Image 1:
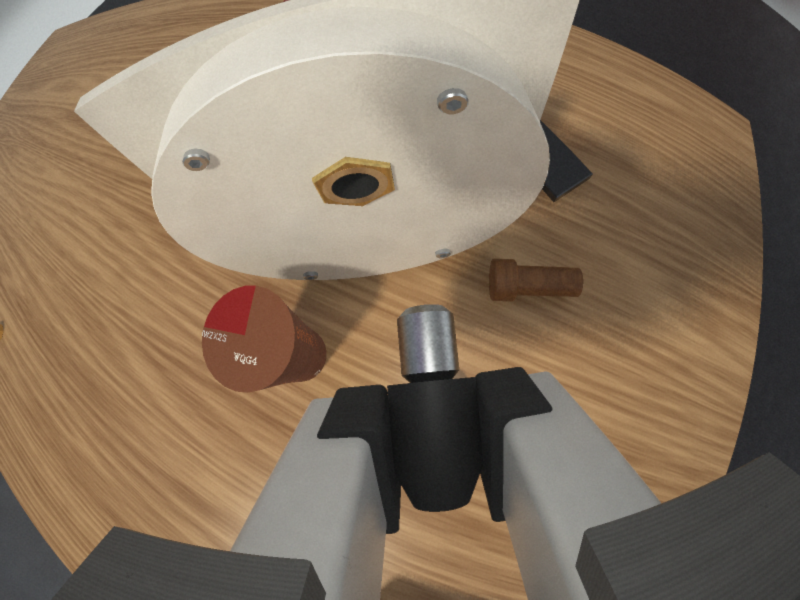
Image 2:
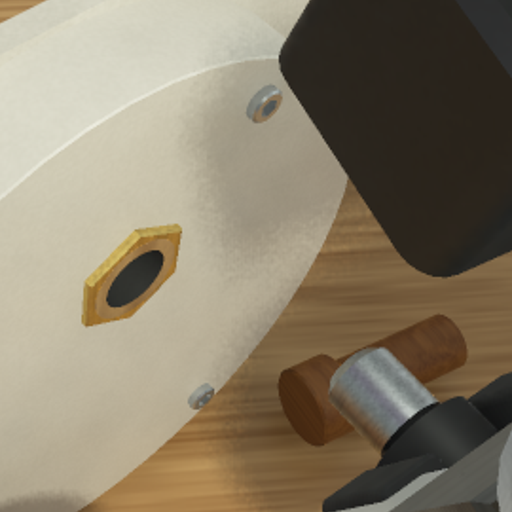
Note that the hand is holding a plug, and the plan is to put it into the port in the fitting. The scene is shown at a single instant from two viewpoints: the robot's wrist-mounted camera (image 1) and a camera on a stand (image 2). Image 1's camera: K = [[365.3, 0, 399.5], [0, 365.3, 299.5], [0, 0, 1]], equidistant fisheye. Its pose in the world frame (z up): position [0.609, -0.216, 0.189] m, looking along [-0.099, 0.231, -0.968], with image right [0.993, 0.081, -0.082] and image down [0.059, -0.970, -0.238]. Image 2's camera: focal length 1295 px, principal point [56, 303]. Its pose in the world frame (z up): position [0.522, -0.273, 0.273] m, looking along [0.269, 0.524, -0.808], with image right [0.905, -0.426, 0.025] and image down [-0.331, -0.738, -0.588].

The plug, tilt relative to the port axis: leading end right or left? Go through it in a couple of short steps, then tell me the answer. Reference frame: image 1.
Leading end at [424, 309]
30 mm back along its center line: [438, 465]
If it were straight, that would be at [448, 463]
The difference has a component of 9.7 px left
At about 5.35 px/mm, that's 9.7 / 5.35 = 1.8 mm
Its tail end leans asin(1.8 / 30) = 3° that way, so its leading end points right
Final answer: right

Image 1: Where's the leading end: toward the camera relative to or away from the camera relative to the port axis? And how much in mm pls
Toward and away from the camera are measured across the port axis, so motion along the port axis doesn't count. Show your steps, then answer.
Image 1: leading end at [424, 309], port at [355, 186]
Image 2: leading end at [350, 367], port at [135, 279]
Let g be the gap along the axis, d the offset away from image 1's camera, and s the offset to the right in image 1
s ≈ 10.9 mm
In image 1 it looks 24.4 mm out along the axis: 0.84 g + 0.54 d - 0.04 s = 24.4
In image 2 it looks -12.6 mm across the axis (down is positive): 0.53 d - 0.85 s = -12.6
Solving: g = 33.6 mm, d = -6.3 mm
Final answer: 6.3 mm toward

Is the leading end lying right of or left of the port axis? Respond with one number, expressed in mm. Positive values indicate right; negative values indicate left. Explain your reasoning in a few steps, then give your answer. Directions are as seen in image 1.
Leading end at [424, 309], port at [355, 186]
Gap along the axis ≈ 33.6 mm
Pushed straight in, it lands at [399, 165]
Its miss has a component of 47.0 px right
Scale that way ≈ 4.29 px/mm
Offset = 47.0 / 4.29 = 11.0 mm
Final answer: 11.0
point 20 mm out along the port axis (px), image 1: [363, 263]
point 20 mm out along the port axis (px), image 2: [222, 365]
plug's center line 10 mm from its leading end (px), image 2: [399, 418]
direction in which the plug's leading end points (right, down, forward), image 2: [-0.57, -0.67, 0.47]
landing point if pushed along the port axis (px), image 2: [194, 222]
